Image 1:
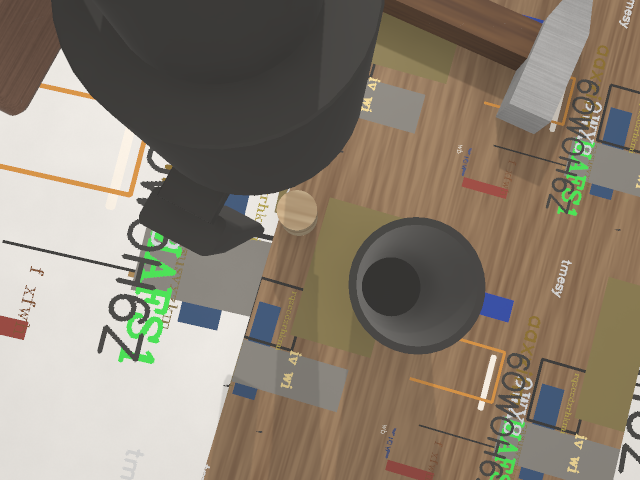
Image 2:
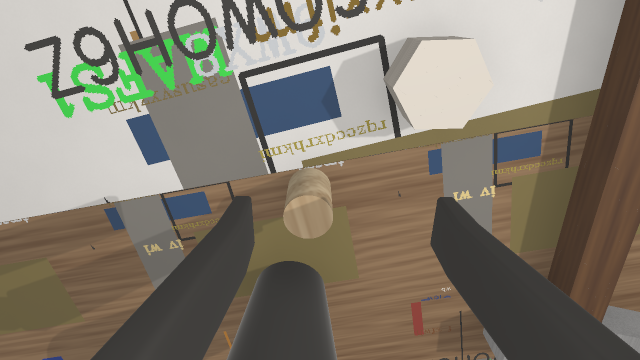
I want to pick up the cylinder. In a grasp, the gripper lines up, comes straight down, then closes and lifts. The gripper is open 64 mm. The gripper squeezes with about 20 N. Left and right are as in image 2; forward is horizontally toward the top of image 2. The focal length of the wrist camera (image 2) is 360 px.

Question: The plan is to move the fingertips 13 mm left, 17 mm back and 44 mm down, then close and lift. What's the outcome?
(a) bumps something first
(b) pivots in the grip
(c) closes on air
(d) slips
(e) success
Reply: e
